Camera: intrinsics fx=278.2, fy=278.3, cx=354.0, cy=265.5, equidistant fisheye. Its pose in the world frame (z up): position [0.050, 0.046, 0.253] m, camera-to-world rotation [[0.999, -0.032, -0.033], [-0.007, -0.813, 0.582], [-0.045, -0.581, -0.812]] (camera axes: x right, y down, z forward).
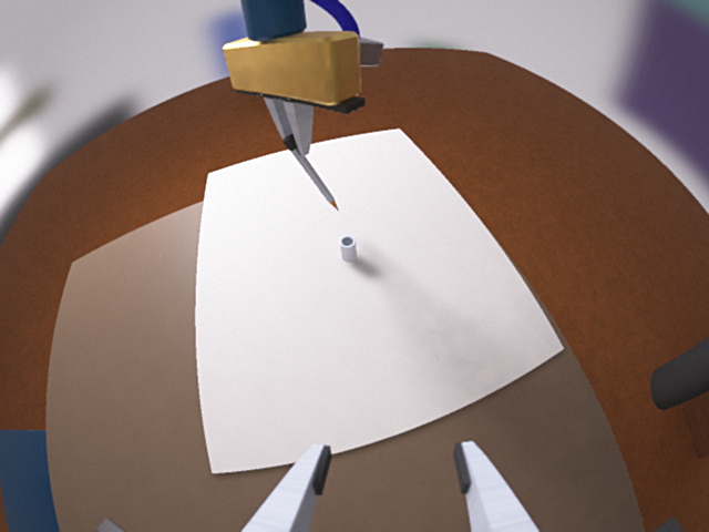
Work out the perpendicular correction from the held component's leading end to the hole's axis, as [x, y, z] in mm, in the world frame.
[10.1, -43.6, 0.0]

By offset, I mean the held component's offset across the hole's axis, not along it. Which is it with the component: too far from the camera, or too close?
Too far from the camera, 44.4 mm.

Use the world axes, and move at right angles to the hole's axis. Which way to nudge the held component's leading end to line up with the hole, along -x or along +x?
+x

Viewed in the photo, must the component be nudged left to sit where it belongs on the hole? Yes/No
No

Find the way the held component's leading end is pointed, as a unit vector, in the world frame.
[0.30, 0.18, -0.94]

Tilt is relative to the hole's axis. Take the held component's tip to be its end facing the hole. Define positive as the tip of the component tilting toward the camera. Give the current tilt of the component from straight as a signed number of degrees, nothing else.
-9

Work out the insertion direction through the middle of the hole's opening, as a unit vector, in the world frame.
[0.00, 0.00, -1.00]

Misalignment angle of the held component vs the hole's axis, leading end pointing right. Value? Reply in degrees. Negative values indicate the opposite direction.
18

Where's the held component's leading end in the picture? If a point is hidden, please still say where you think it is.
(338, 210)

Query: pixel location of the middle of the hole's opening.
(347, 241)

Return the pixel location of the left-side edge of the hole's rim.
(341, 241)

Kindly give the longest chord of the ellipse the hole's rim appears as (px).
12 px

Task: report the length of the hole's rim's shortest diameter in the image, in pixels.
9 px

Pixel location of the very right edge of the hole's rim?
(353, 240)

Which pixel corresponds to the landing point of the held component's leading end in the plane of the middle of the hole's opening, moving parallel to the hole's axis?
(338, 211)

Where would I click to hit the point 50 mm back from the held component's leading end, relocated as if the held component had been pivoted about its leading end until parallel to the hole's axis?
(334, 174)
